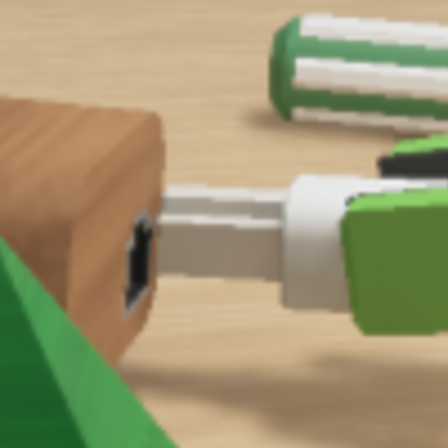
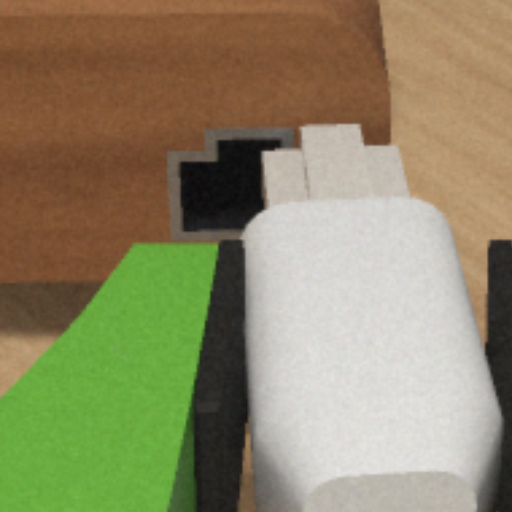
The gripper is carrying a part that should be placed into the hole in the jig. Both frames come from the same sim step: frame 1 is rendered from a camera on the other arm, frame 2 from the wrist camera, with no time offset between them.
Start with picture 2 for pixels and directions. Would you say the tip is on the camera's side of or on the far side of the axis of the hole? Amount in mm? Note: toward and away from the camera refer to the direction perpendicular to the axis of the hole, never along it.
2.3 mm to the camera's side

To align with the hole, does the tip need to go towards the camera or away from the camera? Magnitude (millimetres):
2.3 mm away

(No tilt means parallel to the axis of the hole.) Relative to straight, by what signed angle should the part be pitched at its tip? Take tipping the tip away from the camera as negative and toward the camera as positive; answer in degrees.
+2.3°

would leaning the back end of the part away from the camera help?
yes

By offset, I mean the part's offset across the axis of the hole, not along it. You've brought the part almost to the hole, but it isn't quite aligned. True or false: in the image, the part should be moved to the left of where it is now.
True

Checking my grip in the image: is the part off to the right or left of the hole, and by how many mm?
Right, 6.9 mm

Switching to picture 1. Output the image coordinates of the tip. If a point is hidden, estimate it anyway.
[164, 234]

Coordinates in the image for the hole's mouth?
[138, 268]

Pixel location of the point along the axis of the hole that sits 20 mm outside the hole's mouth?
[305, 286]

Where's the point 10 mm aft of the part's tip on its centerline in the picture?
[246, 239]

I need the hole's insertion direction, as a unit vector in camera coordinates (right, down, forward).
[-0.98, -0.12, 0.17]

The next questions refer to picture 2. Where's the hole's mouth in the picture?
[250, 196]

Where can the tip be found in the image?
[329, 180]

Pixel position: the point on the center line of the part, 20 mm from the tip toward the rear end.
[351, 306]

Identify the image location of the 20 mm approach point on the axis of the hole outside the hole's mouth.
[249, 331]

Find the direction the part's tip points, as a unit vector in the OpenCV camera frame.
[-0.09, -0.50, 0.86]

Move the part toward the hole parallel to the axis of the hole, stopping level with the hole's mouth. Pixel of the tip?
[329, 171]

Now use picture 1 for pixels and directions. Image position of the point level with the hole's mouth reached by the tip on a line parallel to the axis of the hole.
[152, 233]
